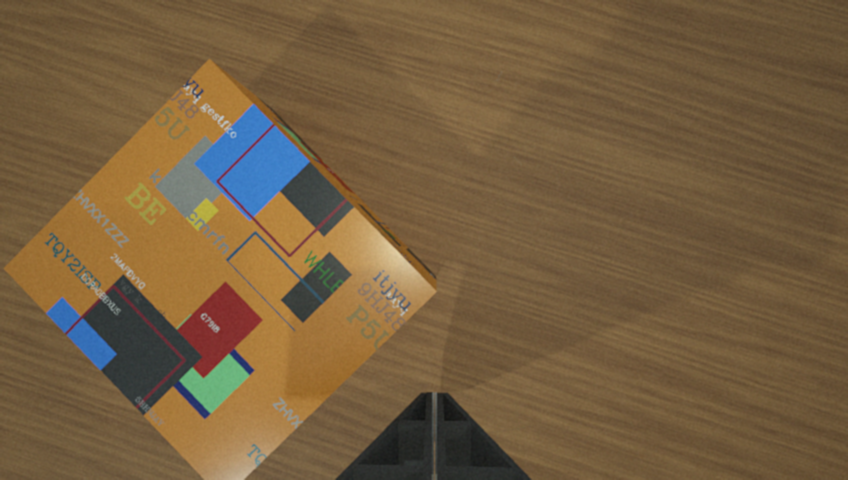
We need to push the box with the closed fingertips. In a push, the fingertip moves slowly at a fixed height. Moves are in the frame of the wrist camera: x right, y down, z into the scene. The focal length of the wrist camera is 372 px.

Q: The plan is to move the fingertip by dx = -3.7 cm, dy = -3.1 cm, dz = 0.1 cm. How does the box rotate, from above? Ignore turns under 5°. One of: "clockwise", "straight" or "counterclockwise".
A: straight

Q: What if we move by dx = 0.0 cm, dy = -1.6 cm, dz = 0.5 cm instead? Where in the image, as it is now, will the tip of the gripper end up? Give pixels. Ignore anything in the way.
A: (432, 352)

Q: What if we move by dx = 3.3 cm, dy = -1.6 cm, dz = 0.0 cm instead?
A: (542, 360)
